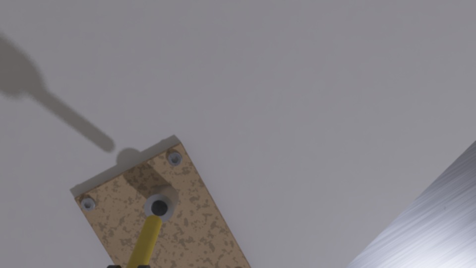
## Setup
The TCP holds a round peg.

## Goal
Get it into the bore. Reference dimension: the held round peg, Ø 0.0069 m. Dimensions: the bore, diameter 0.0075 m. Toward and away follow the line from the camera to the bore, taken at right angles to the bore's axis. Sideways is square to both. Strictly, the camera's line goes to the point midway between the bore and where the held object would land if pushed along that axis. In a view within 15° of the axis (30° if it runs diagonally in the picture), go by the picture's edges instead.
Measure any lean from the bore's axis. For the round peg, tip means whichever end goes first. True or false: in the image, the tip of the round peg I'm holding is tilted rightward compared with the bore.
False
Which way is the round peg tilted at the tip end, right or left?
Left
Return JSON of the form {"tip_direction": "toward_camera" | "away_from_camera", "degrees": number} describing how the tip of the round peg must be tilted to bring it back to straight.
{"tip_direction": "away_from_camera", "degrees": 8}
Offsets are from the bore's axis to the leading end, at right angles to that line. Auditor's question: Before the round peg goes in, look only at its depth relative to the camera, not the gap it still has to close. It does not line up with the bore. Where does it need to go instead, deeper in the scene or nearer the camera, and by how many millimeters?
Nearer the camera, 1.6 mm
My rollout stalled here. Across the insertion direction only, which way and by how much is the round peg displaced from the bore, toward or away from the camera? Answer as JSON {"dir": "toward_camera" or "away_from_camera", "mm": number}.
{"dir": "away_from_camera", "mm": 1.6}
